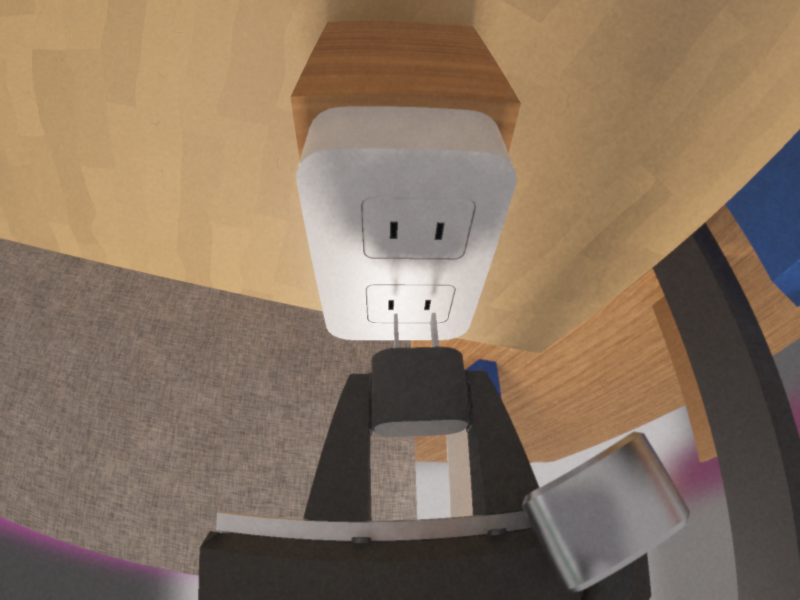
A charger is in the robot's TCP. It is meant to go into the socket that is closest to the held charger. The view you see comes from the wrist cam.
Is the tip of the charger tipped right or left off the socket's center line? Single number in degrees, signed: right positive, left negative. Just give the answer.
-0.7
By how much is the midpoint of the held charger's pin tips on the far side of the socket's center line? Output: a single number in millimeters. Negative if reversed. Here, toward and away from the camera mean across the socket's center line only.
-0.8
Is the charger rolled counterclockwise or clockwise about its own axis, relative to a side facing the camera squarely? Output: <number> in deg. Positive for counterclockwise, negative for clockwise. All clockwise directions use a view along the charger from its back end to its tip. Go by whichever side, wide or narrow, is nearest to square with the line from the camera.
-4.9
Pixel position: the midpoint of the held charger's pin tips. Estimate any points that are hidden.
[414, 317]
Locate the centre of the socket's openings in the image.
[409, 305]
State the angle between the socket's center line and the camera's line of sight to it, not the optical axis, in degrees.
56.0
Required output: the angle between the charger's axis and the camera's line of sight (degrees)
58.4
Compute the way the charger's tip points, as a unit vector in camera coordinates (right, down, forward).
[-0.03, -0.83, 0.56]
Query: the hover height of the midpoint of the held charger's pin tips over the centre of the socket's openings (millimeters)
5.6
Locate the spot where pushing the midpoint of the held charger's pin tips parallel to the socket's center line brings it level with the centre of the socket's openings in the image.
[413, 303]
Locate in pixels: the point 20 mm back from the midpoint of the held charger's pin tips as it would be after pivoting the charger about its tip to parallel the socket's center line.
[416, 370]
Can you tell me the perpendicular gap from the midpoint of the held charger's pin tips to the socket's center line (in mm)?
1.7
